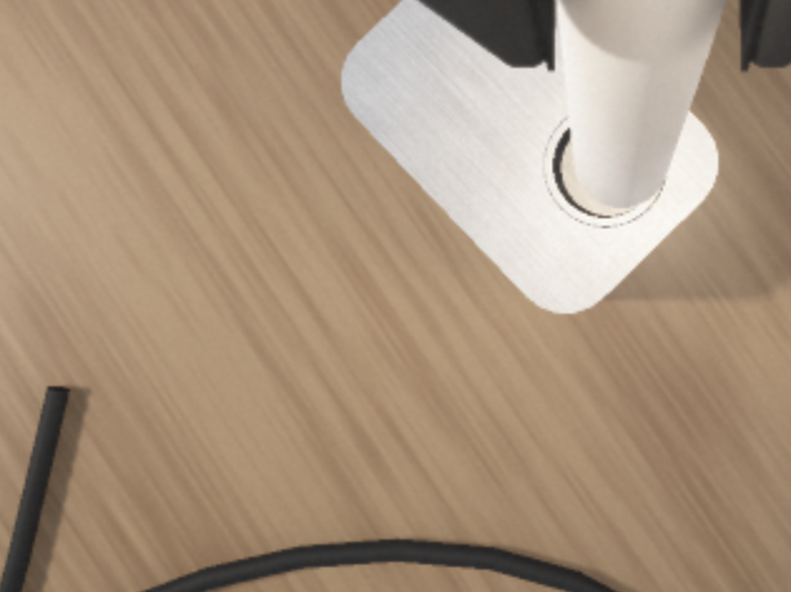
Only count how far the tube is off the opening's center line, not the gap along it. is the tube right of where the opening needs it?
yes
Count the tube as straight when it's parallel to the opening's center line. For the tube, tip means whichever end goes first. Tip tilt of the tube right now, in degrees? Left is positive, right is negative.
+2°
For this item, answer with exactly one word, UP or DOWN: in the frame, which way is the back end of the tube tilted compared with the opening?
UP
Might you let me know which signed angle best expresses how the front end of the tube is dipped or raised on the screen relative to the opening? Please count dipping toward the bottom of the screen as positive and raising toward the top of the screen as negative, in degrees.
+9°
